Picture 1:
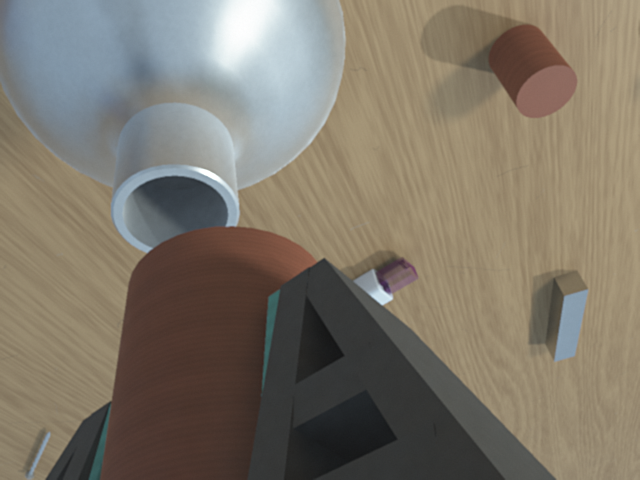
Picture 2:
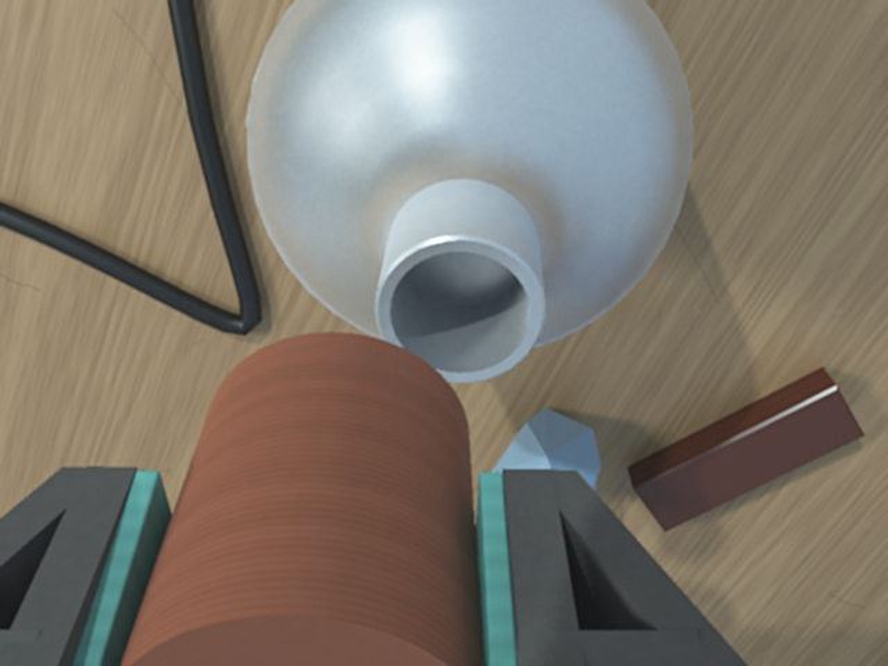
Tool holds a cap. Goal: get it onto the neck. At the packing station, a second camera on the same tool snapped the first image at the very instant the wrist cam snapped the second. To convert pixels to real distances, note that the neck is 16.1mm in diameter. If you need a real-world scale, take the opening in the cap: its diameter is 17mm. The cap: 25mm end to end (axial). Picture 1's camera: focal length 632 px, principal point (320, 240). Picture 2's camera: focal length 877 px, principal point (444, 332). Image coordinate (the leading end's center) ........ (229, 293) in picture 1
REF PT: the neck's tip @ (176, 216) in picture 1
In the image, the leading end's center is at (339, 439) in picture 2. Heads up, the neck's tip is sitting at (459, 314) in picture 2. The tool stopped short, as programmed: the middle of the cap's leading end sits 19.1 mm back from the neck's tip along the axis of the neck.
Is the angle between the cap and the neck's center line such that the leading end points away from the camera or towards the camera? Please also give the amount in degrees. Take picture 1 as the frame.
towards, 1°
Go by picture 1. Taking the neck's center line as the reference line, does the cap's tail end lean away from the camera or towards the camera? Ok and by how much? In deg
away, 1°
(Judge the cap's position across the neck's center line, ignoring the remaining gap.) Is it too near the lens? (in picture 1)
Yes
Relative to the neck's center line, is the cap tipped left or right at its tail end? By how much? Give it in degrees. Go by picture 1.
left, 3°
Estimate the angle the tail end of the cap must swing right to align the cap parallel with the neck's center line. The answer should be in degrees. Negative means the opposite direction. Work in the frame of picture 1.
+3
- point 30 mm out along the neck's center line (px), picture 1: (175, 427)
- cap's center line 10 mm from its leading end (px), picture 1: (229, 378)
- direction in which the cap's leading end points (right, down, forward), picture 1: [-0.10, -0.72, 0.69]
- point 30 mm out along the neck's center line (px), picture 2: (448, 547)
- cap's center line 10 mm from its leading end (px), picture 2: (326, 536)
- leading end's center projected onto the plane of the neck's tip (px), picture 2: (368, 312)
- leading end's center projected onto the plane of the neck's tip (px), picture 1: (220, 175)
